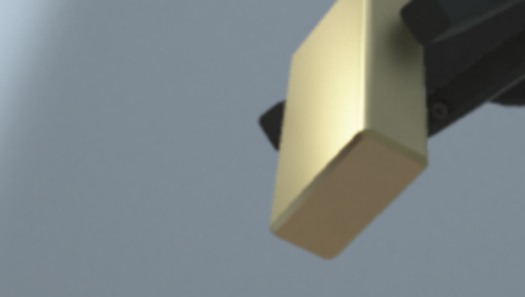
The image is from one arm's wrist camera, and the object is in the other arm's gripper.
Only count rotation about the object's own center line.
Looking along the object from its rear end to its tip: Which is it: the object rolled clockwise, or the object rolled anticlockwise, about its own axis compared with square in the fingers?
clockwise
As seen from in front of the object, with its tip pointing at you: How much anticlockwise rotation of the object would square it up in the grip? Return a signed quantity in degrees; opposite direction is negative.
-11
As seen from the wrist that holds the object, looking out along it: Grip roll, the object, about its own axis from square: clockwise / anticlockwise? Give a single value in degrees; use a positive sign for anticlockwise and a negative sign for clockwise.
-11
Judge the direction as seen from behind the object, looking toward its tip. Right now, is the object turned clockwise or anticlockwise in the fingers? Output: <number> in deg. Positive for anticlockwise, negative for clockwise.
-11
